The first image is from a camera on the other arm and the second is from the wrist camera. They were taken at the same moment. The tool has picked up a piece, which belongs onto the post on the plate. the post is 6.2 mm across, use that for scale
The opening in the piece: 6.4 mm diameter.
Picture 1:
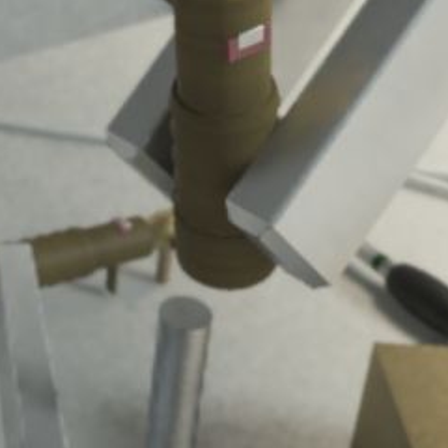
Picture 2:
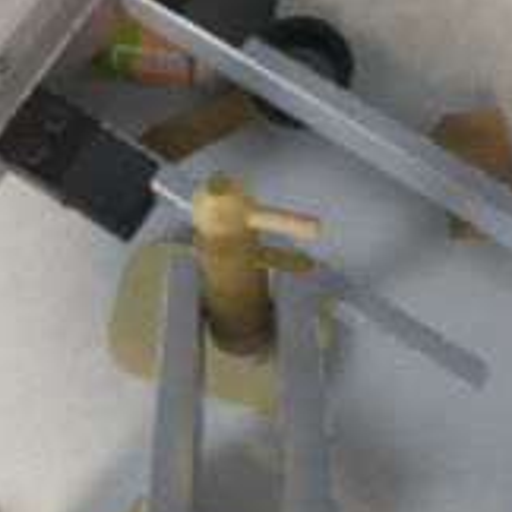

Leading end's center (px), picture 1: (226, 253)
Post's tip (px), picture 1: (185, 312)
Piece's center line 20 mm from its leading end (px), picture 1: (224, 119)
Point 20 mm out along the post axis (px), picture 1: (203, 168)
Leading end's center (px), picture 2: (241, 325)
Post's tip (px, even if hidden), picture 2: (260, 323)
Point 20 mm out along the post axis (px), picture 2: (262, 308)
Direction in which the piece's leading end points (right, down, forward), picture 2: [0.06, 0.55, 0.83]
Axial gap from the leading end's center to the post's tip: 9.9 mm
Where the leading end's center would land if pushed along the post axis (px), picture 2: (241, 332)
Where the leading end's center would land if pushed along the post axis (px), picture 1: (217, 323)
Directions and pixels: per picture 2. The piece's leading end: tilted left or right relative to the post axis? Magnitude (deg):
3° right
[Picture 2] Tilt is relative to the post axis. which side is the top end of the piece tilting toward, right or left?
left
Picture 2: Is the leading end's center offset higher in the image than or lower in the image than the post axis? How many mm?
1.6 mm lower
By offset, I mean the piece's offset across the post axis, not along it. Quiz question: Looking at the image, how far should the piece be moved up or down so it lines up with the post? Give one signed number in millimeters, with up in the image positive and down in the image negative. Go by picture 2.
+1.6 mm
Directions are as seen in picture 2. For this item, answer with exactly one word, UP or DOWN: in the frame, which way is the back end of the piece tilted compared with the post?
UP
